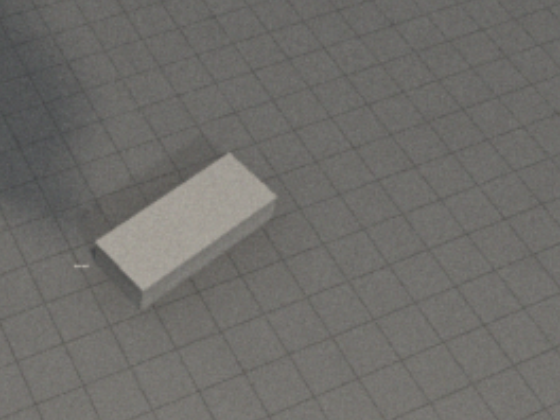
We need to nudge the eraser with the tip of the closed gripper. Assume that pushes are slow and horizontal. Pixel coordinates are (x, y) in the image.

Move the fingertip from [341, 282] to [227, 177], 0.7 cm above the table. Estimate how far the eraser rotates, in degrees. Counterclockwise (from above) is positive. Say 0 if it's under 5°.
40
